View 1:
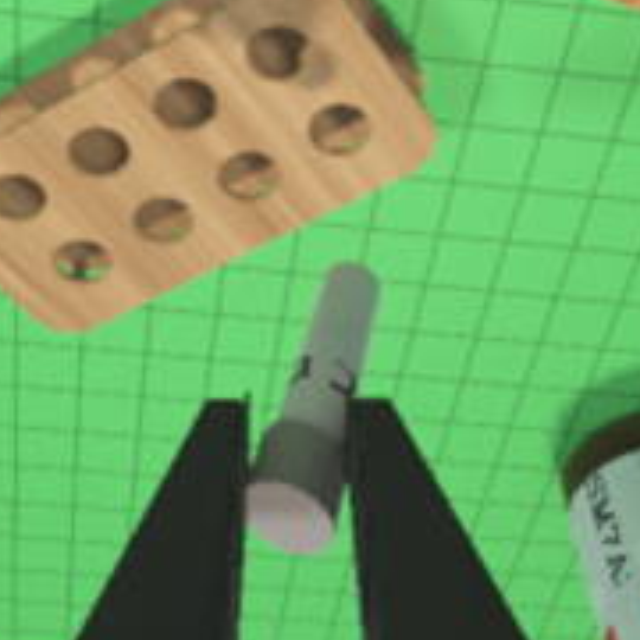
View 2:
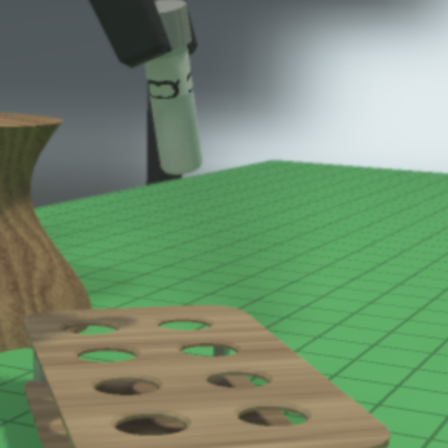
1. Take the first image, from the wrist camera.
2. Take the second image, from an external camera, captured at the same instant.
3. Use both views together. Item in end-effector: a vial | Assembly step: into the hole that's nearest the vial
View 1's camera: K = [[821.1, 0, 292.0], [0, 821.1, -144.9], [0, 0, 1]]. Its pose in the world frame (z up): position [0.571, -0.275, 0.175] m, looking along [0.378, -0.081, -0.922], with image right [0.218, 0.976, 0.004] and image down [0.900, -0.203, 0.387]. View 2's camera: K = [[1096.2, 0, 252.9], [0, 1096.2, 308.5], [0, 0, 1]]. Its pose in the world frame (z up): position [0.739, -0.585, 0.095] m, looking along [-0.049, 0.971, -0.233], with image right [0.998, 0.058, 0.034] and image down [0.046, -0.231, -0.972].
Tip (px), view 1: (353, 282)
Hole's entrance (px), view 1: (340, 130)
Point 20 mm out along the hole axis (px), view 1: (345, 195)
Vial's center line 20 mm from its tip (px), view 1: (327, 376)
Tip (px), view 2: (182, 167)
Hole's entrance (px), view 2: (184, 322)
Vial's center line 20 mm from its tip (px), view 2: (171, 94)
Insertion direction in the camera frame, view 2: [-0.03, 0.97, 0.23]
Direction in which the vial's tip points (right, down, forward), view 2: [0.11, 0.87, 0.48]
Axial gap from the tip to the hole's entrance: 42.7 mm
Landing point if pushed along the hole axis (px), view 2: (179, 322)
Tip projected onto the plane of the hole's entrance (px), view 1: (340, 125)
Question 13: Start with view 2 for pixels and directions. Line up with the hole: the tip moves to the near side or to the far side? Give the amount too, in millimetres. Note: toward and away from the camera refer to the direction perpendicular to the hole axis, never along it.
Near side, 0.6 mm
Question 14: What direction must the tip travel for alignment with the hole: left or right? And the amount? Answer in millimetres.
Right, 1.4 mm
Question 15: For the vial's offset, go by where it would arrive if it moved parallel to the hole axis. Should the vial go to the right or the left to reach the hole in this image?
The right
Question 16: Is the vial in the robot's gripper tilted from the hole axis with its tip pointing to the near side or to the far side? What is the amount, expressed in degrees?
Far side, 15.0°
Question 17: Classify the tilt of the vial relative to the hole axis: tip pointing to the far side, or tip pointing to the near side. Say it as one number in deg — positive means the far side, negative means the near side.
+15.0
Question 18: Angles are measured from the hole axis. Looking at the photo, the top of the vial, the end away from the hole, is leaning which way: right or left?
left
